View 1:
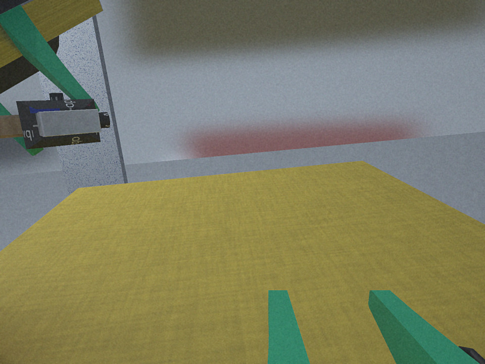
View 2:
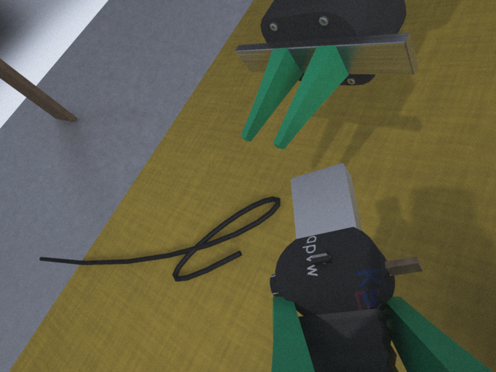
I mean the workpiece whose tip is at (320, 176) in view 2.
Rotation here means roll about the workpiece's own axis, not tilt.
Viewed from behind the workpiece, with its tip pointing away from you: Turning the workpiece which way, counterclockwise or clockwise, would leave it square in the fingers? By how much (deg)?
31° clockwise
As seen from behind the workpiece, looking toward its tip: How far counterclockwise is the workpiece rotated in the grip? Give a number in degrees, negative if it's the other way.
31
